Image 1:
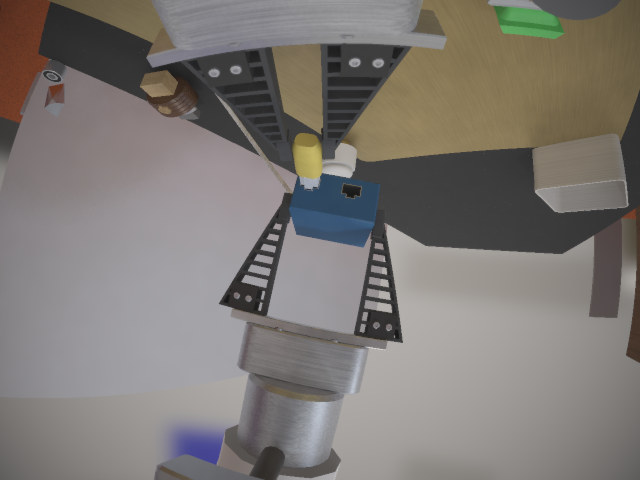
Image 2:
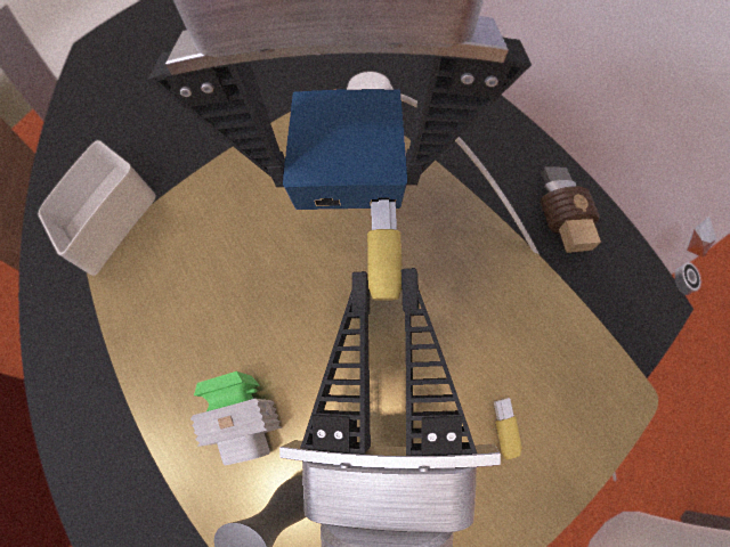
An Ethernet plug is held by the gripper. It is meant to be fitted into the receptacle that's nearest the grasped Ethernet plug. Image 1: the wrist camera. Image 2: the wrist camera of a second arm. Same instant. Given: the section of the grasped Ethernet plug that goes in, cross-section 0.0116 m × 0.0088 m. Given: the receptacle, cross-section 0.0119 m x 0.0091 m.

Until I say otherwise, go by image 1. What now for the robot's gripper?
It's lined up and straight, so slide it straight in.
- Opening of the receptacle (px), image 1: (310,182)
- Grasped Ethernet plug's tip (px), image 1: (310,181)
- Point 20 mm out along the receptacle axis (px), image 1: (309,167)
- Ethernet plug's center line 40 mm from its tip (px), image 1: (306,147)
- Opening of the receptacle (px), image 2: (383,202)
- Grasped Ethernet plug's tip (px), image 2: (383,204)
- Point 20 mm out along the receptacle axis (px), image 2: (384,240)
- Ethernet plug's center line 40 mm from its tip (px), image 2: (385,283)
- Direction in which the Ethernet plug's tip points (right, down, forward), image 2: [-0.01, -0.97, 0.24]
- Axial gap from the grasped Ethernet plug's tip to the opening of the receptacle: 1 mm
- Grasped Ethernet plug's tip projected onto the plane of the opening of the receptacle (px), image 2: (383,202)
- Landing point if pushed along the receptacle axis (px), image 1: (310,182)
